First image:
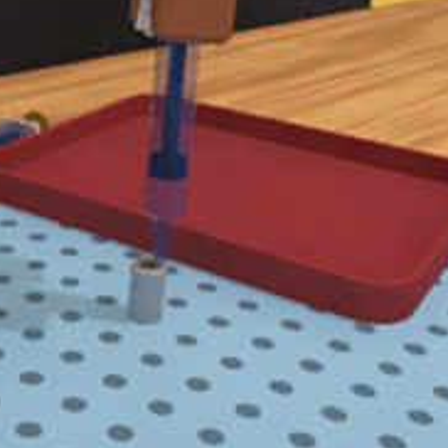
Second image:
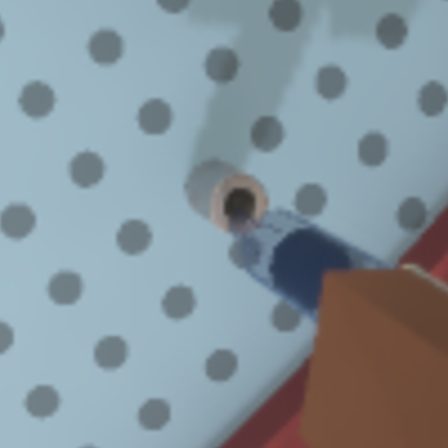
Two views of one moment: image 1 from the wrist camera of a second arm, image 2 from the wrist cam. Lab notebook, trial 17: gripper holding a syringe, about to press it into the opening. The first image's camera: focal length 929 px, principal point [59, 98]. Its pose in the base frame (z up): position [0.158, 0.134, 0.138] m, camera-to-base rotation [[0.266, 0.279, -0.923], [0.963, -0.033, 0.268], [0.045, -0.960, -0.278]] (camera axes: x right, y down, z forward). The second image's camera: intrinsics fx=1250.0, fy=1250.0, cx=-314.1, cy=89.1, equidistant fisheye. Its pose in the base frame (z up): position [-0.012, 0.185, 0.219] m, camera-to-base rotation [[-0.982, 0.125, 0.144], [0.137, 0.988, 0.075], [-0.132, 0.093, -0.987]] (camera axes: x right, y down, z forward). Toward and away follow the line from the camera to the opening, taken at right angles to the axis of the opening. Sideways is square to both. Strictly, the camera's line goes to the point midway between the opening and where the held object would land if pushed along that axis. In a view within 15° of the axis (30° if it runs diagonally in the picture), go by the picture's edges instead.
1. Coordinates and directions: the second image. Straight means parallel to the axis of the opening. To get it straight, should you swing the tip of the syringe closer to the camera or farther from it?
farther
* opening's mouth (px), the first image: [149, 264]
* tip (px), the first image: [159, 259]
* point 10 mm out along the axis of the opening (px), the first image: [151, 233]
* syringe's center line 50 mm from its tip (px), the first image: [174, 92]
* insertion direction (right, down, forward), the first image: [-0.04, 0.96, 0.28]
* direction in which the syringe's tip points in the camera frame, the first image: [-0.06, 0.98, 0.19]
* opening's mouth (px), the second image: [239, 205]
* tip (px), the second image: [239, 224]
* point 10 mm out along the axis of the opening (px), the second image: [258, 216]
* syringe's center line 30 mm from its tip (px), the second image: [314, 271]
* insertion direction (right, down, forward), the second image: [0.13, -0.09, 0.99]
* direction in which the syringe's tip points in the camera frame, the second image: [0.04, -0.12, 0.99]
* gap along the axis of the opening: 2 mm
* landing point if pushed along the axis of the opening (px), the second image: [236, 223]
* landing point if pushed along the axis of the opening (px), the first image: [159, 264]
